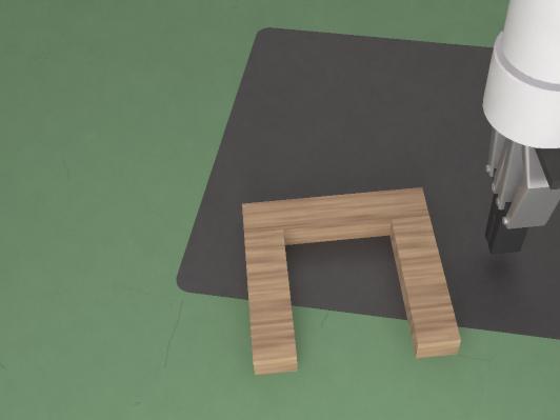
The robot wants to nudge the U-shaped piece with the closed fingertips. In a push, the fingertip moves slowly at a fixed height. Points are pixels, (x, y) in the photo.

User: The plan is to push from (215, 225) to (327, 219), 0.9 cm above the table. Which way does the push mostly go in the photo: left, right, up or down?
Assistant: right

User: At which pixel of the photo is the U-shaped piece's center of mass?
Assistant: (341, 261)

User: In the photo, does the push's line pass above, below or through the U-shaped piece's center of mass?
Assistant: Above it

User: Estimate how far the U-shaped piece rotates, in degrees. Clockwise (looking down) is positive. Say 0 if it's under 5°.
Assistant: 21
